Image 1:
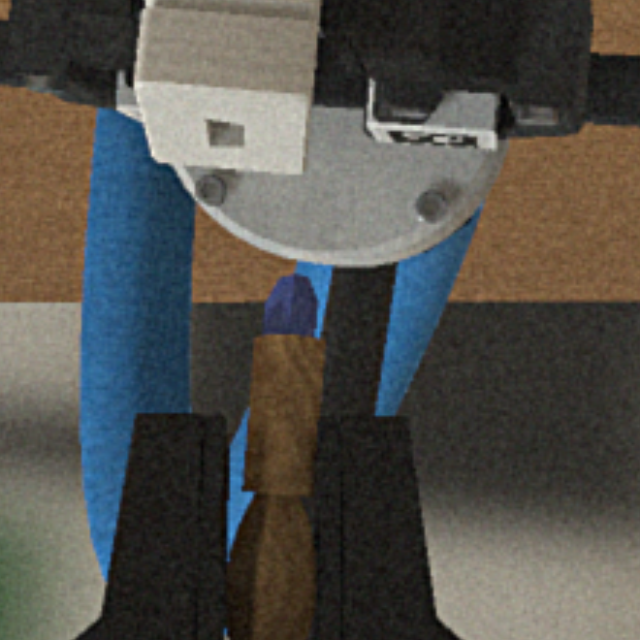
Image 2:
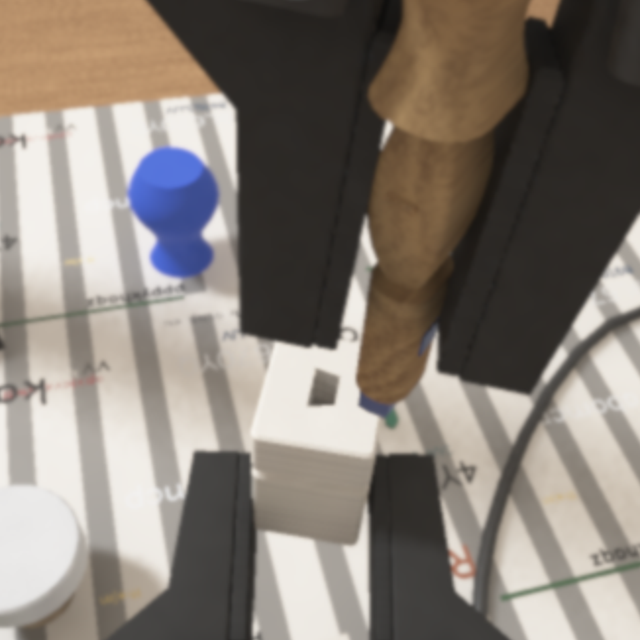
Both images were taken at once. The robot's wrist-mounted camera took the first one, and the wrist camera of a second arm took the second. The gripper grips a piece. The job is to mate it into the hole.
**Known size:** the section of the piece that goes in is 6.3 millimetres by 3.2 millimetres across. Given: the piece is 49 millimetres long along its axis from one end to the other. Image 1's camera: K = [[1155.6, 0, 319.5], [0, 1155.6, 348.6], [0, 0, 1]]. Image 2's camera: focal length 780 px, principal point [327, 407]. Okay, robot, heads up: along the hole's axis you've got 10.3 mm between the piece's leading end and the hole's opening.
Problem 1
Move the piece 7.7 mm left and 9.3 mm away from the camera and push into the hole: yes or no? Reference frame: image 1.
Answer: No. That move goes the wrong way. Swing the piece's tail end 5° toward the camera, pivoting on its leading end. Twist it 25° counterclockwise, as seen from its tail end. Move the piece 7.7 mm left and 9.3 mm toward the camera. Then guide it straight in.
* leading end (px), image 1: [295, 277]
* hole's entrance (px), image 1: [226, 134]
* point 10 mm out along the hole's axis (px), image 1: [215, 238]
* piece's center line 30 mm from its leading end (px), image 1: [270, 586]
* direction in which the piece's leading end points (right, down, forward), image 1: [0.08, -0.99, 0.12]
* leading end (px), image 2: [383, 406]
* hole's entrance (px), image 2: [324, 388]
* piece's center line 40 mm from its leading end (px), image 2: [453, 70]
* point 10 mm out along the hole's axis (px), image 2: [329, 334]
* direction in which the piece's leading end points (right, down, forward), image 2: [-0.05, 0.55, 0.84]
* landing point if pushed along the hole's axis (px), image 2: [372, 460]
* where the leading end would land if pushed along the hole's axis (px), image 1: [303, 178]
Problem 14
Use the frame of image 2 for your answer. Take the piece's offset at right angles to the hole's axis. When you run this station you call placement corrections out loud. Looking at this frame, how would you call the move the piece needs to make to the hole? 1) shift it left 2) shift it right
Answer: 1
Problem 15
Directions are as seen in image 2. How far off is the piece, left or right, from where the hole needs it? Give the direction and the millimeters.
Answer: 7.1 mm right
